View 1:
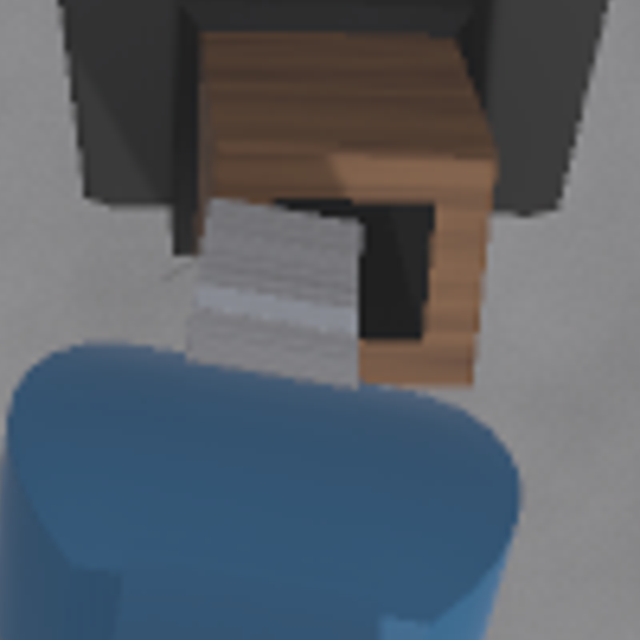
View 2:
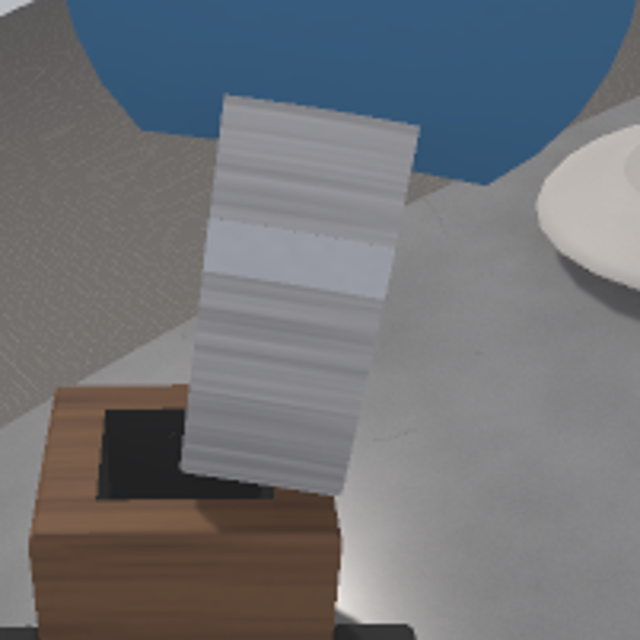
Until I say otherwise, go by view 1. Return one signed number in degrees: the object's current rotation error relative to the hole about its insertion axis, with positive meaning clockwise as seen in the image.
7

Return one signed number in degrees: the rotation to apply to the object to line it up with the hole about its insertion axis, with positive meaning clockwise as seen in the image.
-7

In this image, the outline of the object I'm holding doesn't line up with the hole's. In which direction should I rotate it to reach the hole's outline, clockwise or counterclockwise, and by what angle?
Counterclockwise, 7°.

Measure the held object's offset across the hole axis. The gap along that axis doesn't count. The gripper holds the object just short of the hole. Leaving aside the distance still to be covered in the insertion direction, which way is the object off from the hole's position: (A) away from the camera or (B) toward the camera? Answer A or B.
B

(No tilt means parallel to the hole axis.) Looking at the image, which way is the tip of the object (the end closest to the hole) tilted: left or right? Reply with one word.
right

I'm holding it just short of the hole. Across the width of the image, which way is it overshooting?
To the left.

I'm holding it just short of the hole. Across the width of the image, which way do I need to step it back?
To the right.

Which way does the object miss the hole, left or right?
left
